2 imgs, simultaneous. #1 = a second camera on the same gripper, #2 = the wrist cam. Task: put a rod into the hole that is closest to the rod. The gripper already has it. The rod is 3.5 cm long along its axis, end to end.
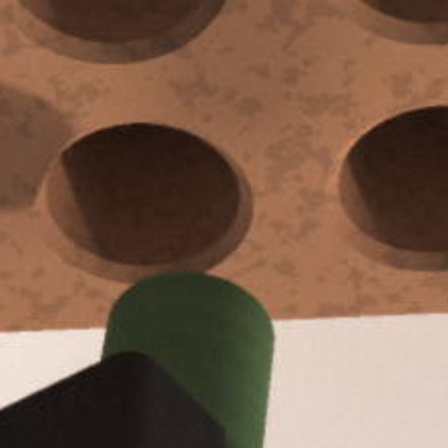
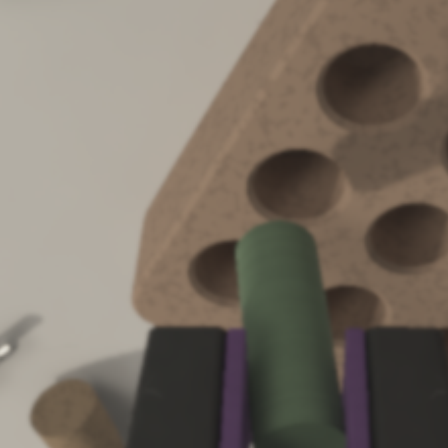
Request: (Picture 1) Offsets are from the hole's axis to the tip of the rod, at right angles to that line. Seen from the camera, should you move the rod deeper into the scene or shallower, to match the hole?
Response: Shallower

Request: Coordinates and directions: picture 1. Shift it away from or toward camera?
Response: Toward

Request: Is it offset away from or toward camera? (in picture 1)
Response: Away

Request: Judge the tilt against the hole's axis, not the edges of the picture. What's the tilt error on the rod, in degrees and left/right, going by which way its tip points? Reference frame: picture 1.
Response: 5° right

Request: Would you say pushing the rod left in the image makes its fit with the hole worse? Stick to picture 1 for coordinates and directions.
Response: No

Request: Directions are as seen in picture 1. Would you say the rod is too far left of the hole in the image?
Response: No

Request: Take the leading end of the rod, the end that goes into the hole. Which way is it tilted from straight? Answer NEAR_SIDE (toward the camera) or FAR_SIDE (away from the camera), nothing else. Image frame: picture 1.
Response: FAR_SIDE

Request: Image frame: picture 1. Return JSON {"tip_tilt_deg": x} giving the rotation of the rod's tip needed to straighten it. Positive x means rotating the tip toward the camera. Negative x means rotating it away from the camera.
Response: {"tip_tilt_deg": 4}
